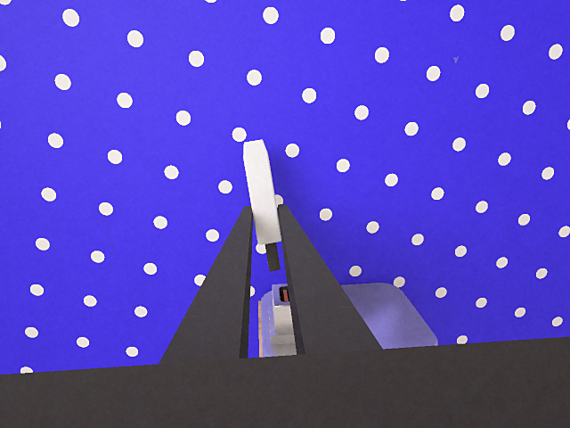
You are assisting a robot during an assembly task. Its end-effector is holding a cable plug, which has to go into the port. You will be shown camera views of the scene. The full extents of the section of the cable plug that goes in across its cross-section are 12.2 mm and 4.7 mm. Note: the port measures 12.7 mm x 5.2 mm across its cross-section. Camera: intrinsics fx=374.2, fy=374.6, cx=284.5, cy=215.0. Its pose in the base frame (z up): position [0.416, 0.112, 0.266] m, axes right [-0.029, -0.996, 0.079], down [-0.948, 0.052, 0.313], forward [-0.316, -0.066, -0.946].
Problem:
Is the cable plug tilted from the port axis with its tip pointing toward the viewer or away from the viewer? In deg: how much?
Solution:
15° toward
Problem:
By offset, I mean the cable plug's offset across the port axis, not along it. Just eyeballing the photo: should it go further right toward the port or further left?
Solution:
It should go further right.
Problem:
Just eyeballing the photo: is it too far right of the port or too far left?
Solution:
It's too far left.
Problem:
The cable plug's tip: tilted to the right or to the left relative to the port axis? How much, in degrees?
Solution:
7° right
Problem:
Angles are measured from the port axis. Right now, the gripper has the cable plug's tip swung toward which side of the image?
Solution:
Right
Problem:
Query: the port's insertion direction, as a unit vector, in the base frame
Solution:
[-1.00, 0.00, 0.00]
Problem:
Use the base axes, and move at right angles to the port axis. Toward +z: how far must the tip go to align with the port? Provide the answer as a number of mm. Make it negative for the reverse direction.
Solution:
2.8
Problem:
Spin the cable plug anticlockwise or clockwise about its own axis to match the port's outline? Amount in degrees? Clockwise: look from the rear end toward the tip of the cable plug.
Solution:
1° anticlockwise
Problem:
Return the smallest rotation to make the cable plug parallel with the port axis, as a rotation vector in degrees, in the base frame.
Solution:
[0, -15, -7]
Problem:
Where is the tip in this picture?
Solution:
(274, 267)
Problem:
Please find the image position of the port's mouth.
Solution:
(285, 293)
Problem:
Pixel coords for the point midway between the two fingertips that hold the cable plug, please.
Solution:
(265, 210)
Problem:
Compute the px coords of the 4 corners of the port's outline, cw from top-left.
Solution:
(278, 286), (290, 286), (293, 301), (280, 302)
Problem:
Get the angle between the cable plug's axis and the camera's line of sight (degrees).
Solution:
79
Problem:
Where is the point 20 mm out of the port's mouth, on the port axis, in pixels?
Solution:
(284, 251)
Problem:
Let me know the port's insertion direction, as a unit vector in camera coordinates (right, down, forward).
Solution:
[0.03, 0.95, 0.32]
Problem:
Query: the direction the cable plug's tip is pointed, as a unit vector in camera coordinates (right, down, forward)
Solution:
[0.16, 0.98, 0.07]
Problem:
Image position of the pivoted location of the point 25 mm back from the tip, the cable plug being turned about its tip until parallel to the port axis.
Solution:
(272, 212)
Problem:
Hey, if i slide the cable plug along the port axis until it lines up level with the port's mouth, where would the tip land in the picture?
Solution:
(275, 291)
